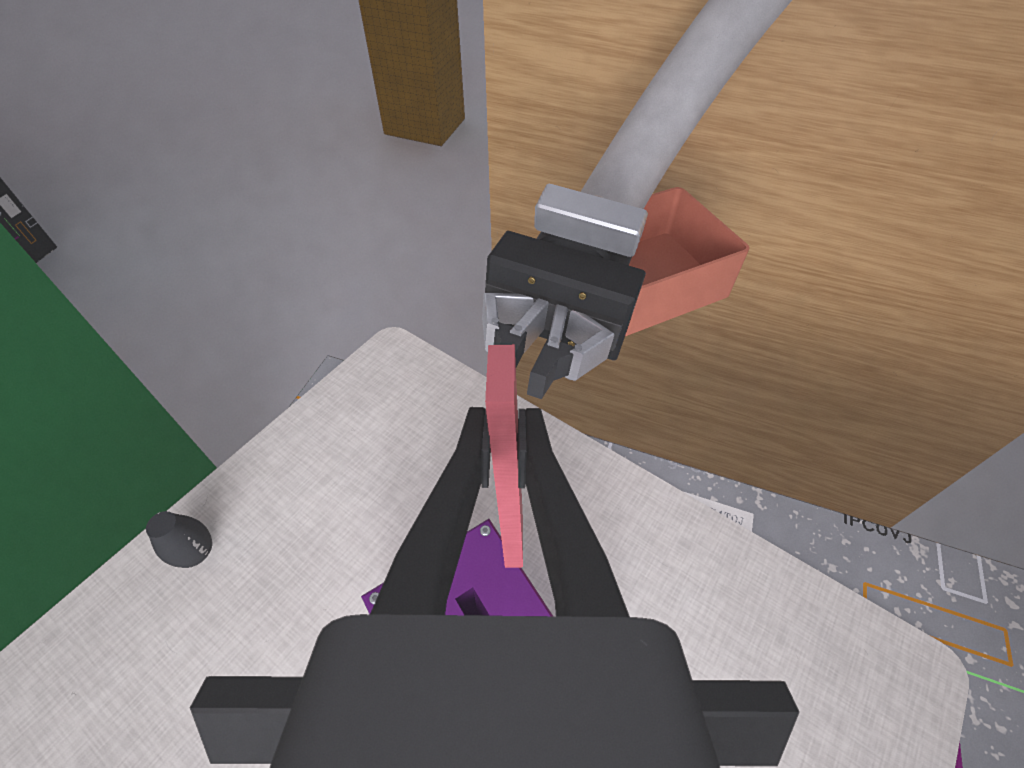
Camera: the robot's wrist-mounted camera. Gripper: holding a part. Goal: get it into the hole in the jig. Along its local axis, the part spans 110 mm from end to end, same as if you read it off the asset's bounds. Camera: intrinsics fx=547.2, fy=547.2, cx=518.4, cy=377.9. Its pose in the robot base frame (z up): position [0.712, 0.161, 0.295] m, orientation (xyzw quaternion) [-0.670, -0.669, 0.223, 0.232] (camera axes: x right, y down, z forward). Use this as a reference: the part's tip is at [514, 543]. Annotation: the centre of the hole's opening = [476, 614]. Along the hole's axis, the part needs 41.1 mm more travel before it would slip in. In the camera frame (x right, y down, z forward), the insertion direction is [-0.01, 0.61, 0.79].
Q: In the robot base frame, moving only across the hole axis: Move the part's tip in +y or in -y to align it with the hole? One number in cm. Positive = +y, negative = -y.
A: -1.74
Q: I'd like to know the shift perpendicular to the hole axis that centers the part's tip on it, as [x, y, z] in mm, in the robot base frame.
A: [17.7, -17.4, 0.0]
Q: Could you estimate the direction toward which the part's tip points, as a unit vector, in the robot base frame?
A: [0.06, 0.04, -1.00]
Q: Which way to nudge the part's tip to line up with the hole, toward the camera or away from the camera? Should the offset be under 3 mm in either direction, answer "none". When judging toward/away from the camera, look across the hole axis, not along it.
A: Toward
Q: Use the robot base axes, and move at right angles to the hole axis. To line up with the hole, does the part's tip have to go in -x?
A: No
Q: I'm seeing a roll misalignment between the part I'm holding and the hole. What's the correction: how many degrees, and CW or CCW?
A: 33.5° CCW
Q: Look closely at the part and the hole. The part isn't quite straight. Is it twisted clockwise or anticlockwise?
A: clockwise
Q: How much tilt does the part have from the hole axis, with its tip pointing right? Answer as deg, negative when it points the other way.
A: 1.9
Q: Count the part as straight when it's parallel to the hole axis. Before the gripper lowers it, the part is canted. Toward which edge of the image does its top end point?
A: Left
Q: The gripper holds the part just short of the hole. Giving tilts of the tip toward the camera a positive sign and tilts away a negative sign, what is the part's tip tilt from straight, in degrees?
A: +3.4°
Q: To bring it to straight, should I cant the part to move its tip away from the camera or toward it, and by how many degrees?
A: Tip away from the camera, 3.4°
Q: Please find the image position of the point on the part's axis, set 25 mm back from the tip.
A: [512, 516]
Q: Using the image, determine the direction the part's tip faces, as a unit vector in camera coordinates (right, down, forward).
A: [0.03, 0.65, 0.76]
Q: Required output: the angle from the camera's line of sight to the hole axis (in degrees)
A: 14.7
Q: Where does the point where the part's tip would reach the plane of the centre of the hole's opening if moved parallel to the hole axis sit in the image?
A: [513, 575]
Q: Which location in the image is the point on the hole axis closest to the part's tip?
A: [471, 586]
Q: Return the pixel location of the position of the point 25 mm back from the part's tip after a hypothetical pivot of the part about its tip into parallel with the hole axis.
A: [514, 519]
